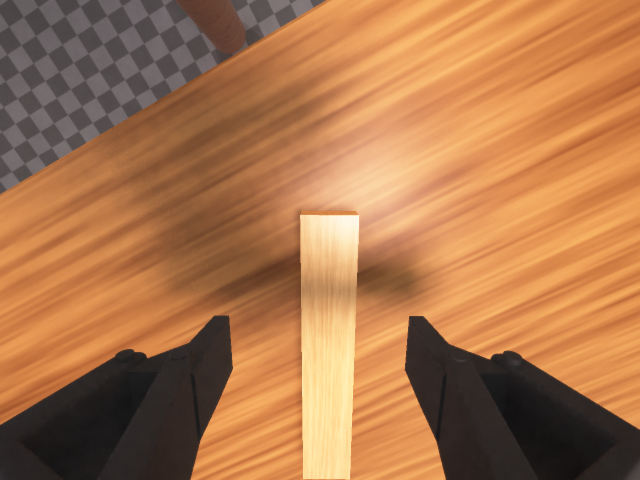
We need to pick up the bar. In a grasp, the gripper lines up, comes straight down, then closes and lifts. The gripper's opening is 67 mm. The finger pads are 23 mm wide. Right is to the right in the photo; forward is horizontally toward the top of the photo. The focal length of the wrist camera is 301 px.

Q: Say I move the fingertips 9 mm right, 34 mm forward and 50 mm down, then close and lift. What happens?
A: It's held firmly, and lifts cleanly.

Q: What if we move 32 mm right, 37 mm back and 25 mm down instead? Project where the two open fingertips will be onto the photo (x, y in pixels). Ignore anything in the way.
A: (315, 380) and (451, 381)

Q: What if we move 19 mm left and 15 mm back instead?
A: (185, 376) and (356, 377)

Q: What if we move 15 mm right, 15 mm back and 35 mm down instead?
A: (283, 330) and (415, 330)

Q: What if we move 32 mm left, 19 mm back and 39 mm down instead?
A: (193, 333) and (322, 333)

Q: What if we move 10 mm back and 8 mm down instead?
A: (238, 354) and (400, 354)

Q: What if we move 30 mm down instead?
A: (249, 307) and (388, 307)

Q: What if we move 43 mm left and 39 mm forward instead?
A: (101, 244) and (292, 245)
